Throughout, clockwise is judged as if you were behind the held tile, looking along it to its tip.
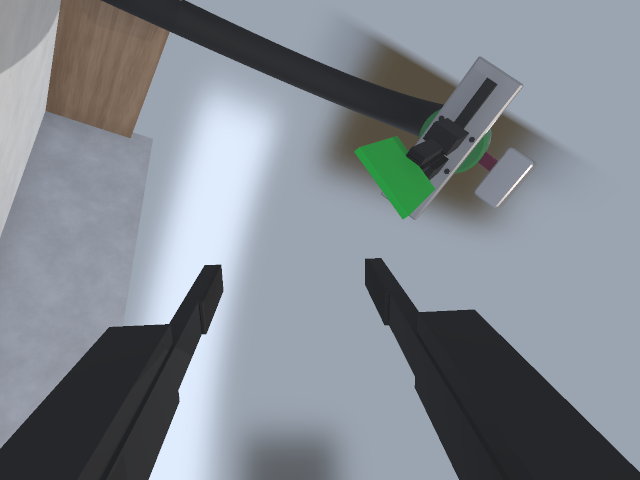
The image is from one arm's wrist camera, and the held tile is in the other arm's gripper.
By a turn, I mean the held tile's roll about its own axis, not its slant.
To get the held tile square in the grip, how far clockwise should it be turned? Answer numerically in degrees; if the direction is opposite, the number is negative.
18
